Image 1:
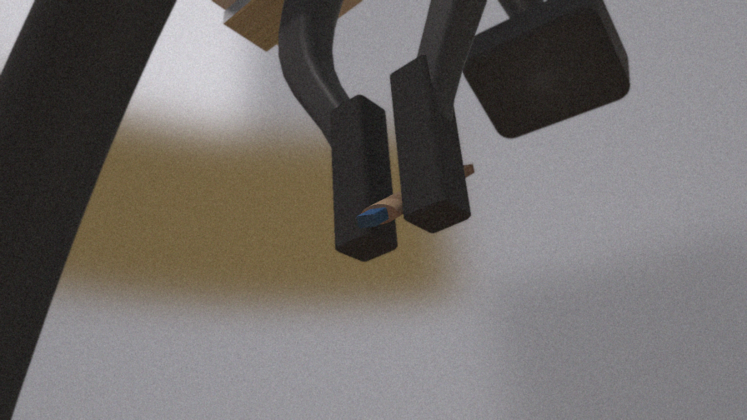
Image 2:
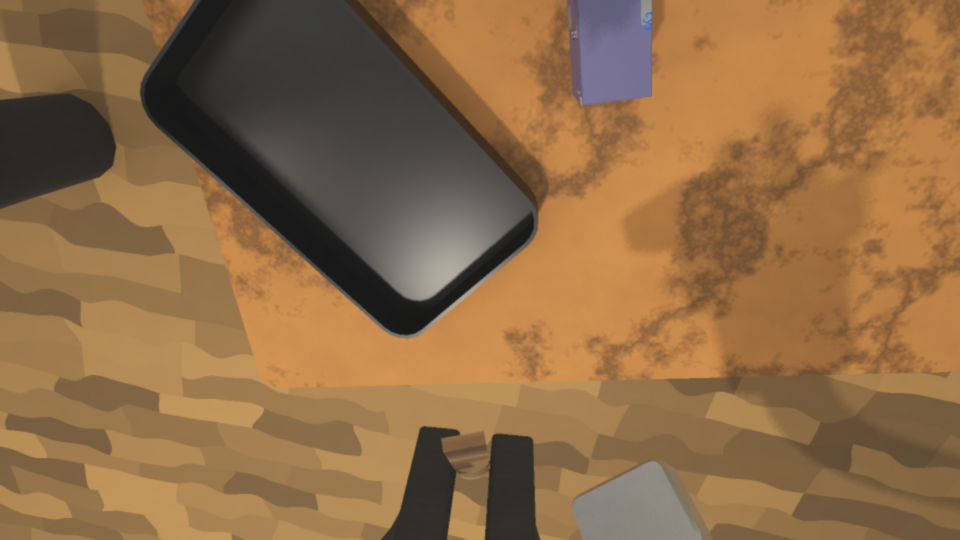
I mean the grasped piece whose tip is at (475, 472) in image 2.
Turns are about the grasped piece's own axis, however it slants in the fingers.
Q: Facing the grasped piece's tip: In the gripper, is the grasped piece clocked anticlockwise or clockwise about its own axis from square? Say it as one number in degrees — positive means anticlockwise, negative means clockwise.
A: -15
